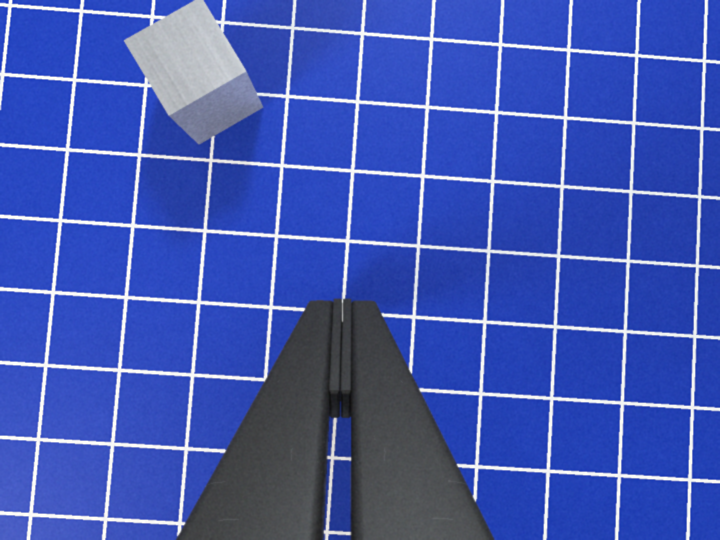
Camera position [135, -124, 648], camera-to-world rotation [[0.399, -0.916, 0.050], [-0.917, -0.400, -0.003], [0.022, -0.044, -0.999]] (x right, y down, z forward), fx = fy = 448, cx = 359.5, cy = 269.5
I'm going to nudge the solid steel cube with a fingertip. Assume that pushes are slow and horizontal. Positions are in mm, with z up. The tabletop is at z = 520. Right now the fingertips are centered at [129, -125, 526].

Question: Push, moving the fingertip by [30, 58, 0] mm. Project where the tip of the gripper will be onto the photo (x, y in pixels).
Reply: [190, 124]

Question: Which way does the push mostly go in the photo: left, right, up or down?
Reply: up

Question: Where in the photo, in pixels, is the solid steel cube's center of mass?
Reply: [199, 76]

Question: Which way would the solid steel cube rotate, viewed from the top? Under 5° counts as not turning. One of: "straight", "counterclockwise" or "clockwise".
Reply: clockwise

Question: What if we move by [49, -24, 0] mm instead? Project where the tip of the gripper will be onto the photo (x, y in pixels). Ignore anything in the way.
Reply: [494, 183]

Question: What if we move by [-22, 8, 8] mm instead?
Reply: [277, 384]

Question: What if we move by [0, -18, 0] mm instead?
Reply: [403, 337]

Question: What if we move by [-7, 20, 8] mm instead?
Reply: [258, 305]
